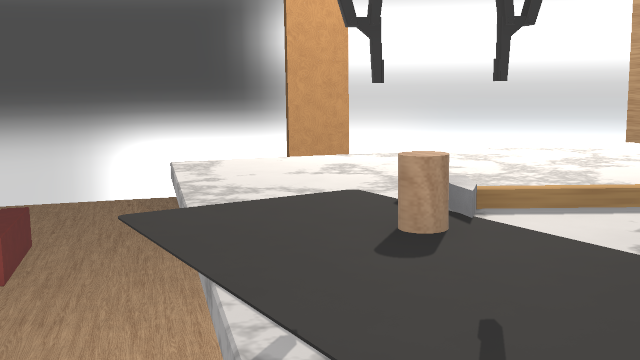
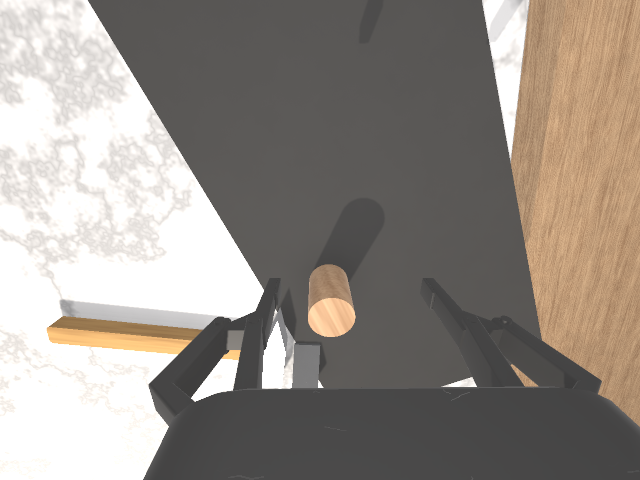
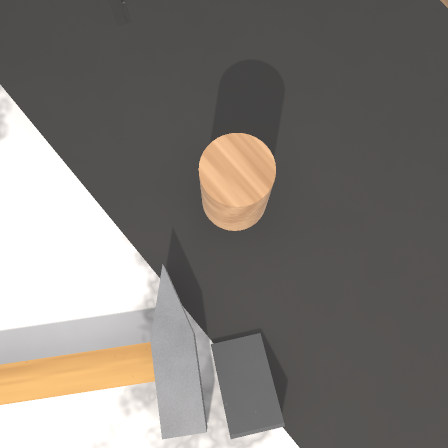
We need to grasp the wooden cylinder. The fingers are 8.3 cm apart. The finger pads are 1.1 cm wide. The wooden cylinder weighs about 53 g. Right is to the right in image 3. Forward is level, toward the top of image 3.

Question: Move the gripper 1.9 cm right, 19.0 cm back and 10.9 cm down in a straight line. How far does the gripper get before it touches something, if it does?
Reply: About 19.6 cm
